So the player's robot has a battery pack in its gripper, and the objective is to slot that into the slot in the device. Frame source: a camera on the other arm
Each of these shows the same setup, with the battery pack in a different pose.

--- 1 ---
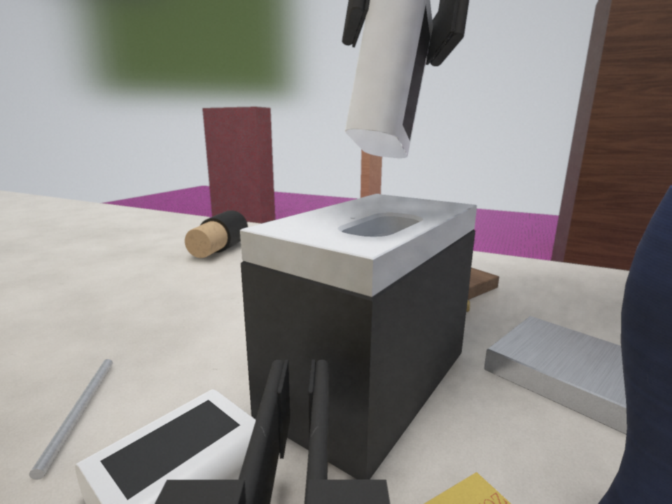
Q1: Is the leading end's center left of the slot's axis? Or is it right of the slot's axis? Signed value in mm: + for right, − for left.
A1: -2.4

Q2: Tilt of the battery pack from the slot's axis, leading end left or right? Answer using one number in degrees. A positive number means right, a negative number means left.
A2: -9

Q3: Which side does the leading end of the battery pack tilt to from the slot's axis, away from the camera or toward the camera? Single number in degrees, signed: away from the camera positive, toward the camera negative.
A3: -15

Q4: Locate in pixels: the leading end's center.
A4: (378, 145)

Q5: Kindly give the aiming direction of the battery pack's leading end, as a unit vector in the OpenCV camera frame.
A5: [-0.18, 0.98, 0.06]

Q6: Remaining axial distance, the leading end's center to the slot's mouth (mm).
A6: 28.4 mm

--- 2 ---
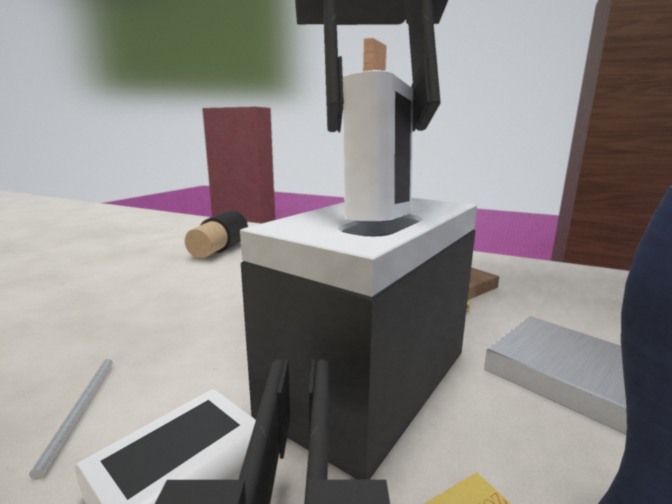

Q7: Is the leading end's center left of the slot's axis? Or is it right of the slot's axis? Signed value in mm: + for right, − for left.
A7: -1.0

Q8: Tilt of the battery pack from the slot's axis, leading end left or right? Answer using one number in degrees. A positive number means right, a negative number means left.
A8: +2

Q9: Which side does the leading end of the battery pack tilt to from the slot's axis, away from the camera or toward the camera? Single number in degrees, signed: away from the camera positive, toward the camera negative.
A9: -7

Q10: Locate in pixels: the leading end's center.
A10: (380, 215)

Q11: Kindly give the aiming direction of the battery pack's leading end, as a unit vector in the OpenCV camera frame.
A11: [0.02, 0.99, 0.17]

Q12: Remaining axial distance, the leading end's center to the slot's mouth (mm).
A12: 2.4 mm

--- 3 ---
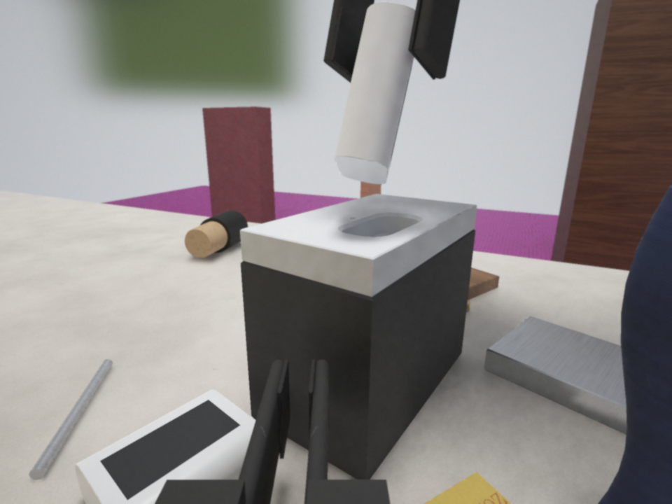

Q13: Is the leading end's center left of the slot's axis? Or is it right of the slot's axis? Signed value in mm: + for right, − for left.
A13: -7.9

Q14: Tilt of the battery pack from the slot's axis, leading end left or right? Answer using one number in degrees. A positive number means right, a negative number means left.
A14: -11

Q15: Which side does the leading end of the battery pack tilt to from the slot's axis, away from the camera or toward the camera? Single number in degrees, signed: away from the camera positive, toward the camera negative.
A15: -18

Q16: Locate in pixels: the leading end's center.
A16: (362, 172)

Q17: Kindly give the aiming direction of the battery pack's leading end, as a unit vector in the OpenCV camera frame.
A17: [-0.22, 0.98, 0.01]

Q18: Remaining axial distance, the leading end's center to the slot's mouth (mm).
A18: 19.7 mm
